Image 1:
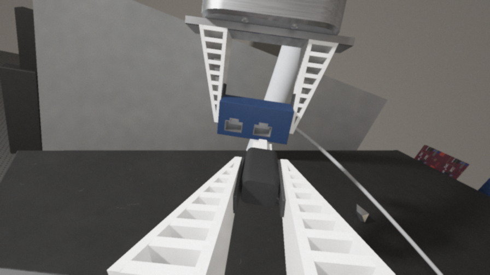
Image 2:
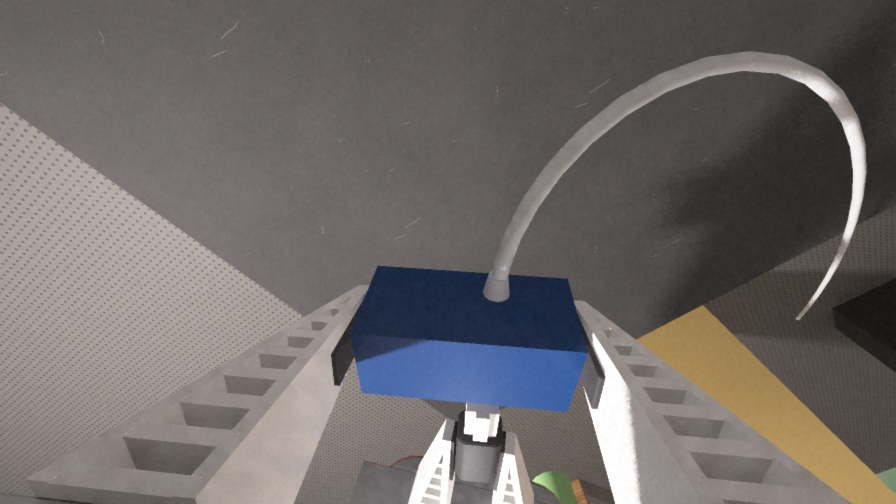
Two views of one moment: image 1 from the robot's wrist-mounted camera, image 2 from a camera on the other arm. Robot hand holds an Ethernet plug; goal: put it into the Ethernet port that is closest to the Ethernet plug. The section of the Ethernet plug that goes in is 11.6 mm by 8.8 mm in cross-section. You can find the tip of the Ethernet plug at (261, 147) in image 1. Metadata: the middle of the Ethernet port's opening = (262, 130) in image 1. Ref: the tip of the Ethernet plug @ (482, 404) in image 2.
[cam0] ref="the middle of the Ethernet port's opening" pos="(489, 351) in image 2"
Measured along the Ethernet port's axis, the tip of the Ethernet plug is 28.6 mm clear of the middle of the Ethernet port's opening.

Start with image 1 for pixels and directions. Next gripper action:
It's lined up and straight, so slide it straight in.
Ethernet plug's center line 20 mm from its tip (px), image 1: (260, 163)
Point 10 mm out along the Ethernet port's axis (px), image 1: (262, 135)
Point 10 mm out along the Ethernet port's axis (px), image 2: (486, 371)
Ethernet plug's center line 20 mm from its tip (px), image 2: (479, 434)
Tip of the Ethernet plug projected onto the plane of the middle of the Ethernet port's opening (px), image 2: (489, 351)
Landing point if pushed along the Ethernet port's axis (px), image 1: (262, 130)

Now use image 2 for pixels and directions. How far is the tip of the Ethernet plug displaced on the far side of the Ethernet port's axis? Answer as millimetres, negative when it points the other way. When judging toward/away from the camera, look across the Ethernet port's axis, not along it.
0.0
